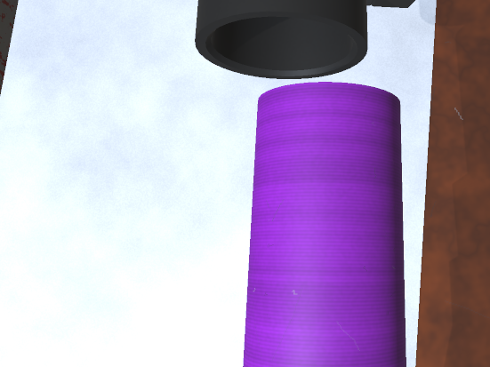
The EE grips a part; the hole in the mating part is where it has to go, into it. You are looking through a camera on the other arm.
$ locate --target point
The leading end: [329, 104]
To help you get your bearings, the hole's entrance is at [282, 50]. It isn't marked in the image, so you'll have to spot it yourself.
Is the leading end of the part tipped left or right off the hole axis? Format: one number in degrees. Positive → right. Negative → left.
+1
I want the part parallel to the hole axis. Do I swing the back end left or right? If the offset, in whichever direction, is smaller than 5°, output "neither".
neither
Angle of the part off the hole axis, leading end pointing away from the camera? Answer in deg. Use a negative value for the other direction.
-1
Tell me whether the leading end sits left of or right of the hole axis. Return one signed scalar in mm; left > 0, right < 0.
-10.3
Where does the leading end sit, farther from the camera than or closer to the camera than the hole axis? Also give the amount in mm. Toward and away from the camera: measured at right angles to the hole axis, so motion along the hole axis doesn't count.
Farther, 0.6 mm
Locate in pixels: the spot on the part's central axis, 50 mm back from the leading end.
[325, 358]
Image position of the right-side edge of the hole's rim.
[352, 51]
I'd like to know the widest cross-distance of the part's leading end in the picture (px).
142 px
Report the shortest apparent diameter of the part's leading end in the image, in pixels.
40 px
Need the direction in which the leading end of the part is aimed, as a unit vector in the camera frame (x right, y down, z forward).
[0.01, -0.96, 0.28]
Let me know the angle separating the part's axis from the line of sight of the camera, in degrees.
74°
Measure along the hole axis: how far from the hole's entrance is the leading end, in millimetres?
12.1 mm
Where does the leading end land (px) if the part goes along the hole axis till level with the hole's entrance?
[329, 52]
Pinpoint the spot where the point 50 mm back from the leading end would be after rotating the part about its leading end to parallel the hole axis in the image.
[328, 358]
